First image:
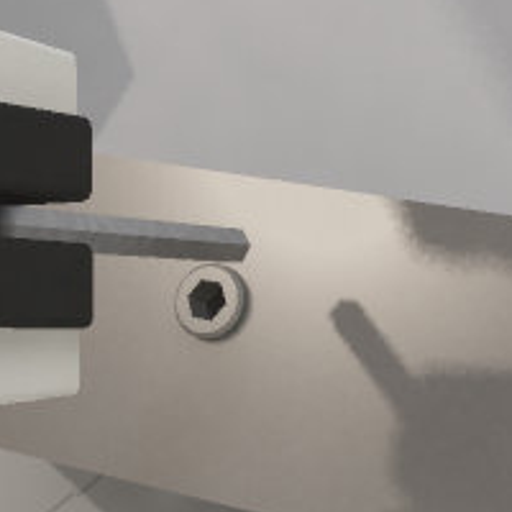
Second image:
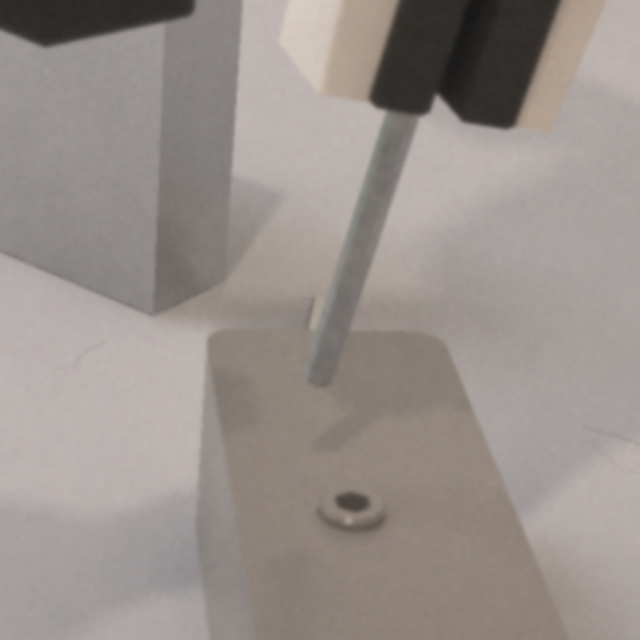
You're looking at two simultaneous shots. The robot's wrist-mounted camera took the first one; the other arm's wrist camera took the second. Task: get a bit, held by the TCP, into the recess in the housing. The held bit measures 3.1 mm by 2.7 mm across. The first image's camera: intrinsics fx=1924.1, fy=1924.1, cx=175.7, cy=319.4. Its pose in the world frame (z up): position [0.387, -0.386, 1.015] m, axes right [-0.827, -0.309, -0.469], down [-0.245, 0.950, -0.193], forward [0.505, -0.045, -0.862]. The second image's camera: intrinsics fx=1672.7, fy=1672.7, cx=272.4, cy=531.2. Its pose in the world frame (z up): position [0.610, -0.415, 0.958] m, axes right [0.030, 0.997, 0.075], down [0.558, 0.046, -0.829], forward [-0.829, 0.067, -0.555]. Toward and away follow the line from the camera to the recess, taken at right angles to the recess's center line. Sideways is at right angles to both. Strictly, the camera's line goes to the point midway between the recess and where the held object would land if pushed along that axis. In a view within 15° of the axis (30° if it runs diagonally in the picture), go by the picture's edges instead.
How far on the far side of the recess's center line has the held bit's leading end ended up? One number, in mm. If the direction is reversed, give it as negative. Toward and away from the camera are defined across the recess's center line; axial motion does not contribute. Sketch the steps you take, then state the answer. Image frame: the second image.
The second image: leading end at (316, 381), recess at (352, 502)
The first image: leading end at (235, 245), recess at (206, 299)
Let g be the gap along the axis, d the offset away from the second image's camera, and s the offset to the right in the second image
s ≈ -5.0 mm
In the second image it looks 11.5 mm out along the axis: 0.84 g + 0.54 d + 0.01 s = 11.5
In the first image it looks -0.4 mm out along the axis: 0.5 g - 0.87 d = -0.4
Solving: g = 9.8 mm, d = 6.1 mm
Final answer: 6.1
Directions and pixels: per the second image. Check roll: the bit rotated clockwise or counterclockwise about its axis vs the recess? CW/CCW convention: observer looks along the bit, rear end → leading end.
Counterclockwise
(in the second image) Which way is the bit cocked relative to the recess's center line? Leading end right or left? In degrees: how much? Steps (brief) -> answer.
Leading end at (316, 381)
20 mm back along its center line: (375, 197)
If it were straight, that would be at (335, 191)
The difference has a component of 40.7 px right
At about 10.78 px/mm, that's 40.7 / 10.78 = 3.8 mm
Its rear end leans asin(3.8 / 20) = 11° that way, so its leading end points left
Final answer: Left, 11 degrees
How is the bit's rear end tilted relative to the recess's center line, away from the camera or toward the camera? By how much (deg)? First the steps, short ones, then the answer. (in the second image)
If it were straight, the bit would be seen about 62° from end-on
It's seen about 63° from end-on
Its rear end leans 63 - 62 = 1° away from the camera, so its leading end points toward the camera
Final answer: Away, 1 degree
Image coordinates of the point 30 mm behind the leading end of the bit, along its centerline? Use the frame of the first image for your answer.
(19, 227)
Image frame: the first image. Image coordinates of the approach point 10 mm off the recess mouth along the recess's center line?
(152, 275)
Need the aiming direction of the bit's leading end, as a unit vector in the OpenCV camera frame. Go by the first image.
[0.52, 0.01, 0.85]
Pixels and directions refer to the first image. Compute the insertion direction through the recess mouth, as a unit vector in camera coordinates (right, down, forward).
[0.47, 0.19, 0.86]
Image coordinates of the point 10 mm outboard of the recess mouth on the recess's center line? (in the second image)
(363, 415)
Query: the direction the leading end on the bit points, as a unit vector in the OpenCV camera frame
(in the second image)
[-0.26, 0.80, 0.53]
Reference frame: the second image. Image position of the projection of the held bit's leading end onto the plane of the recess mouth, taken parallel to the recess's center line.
(307, 465)
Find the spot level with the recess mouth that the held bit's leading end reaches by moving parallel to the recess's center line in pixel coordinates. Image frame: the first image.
(285, 271)
